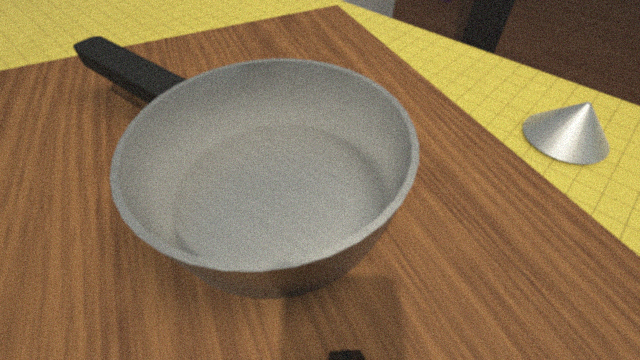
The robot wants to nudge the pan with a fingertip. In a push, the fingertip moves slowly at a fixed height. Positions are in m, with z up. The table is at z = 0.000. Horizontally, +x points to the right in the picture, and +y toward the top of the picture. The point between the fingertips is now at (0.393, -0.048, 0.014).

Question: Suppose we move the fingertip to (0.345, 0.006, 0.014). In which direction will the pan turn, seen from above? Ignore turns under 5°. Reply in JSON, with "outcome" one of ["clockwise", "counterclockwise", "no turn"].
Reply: {"outcome": "clockwise"}
